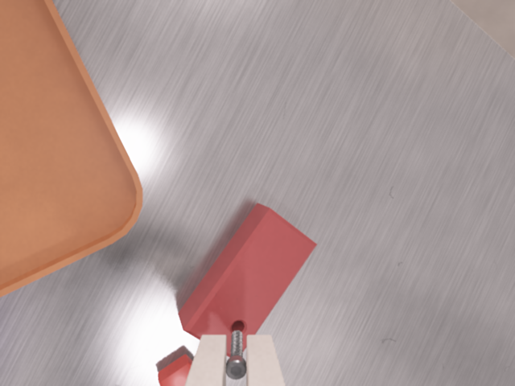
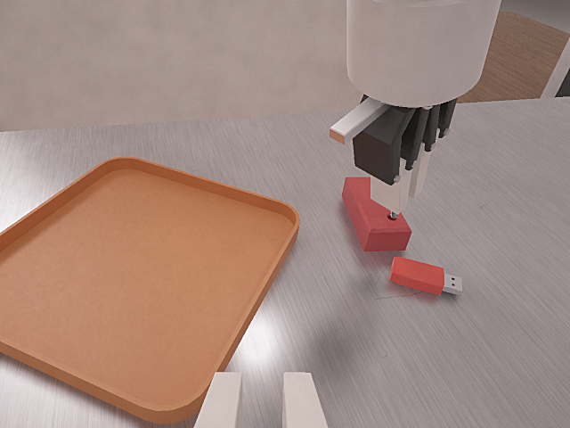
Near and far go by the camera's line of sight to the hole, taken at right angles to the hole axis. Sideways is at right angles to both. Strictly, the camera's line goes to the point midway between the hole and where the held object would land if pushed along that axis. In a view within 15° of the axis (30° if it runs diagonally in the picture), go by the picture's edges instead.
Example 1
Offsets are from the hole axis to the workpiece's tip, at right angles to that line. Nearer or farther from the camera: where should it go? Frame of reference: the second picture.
farther

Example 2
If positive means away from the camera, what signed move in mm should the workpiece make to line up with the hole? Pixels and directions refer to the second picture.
+2.1 mm

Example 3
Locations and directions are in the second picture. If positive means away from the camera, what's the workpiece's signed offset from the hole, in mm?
-2.1 mm

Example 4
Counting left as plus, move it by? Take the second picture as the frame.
0.9 mm
